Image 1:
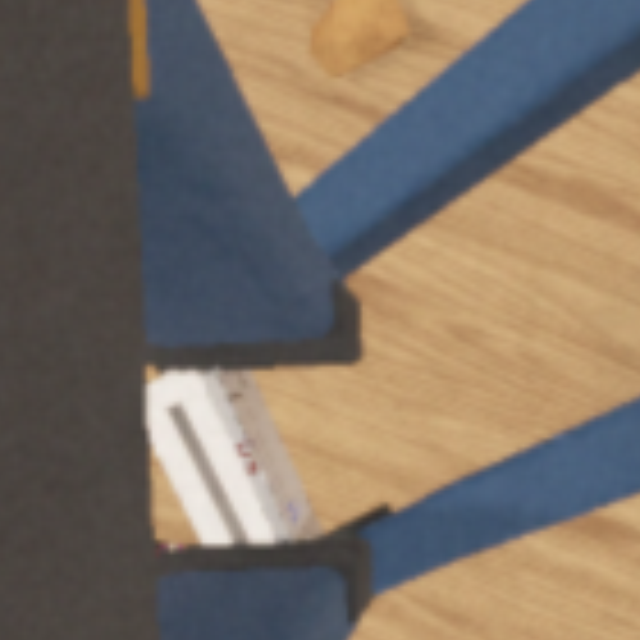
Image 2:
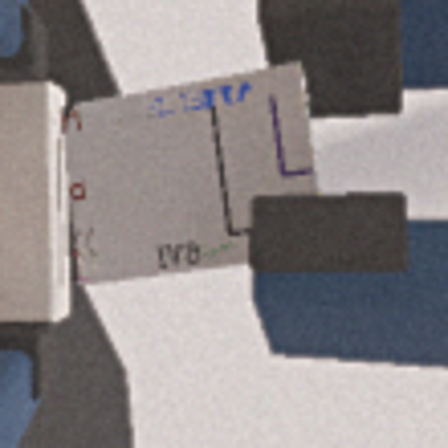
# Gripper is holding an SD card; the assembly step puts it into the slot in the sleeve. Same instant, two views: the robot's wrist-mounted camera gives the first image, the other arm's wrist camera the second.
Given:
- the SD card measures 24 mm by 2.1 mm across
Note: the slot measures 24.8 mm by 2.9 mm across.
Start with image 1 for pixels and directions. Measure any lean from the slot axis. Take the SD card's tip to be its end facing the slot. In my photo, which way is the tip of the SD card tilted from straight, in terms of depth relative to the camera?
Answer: Away from the camera
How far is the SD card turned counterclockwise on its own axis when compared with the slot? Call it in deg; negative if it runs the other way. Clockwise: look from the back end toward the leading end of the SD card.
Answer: -4
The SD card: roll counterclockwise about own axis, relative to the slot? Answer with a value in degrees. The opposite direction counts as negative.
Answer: -4
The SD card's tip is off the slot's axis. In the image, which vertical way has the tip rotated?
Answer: Up
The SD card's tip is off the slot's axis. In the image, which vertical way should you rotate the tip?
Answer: Down
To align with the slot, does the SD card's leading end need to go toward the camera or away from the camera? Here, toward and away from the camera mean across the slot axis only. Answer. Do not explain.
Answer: away
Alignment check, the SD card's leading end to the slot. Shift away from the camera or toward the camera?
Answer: away
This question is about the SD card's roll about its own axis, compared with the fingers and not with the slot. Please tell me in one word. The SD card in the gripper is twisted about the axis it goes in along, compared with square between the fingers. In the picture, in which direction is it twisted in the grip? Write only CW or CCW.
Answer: CCW
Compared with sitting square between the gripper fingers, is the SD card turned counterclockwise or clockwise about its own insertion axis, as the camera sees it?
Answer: Counterclockwise
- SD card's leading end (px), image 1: (273, 437)
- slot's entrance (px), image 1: (207, 473)
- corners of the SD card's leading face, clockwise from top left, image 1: (235, 368), (247, 362), (312, 506), (299, 512)
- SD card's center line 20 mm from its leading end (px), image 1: (258, 450)
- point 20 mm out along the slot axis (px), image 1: (160, 483)
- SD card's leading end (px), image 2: (71, 196)
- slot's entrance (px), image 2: (59, 202)
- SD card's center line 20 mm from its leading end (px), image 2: (219, 173)
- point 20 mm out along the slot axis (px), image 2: (197, 198)
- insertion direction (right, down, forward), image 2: [-0.98, 0.03, 0.20]
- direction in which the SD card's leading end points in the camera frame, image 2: [-0.93, 0.15, 0.33]
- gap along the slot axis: 4.2 mm
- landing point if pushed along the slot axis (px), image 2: (40, 197)
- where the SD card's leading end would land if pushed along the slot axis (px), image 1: (281, 436)
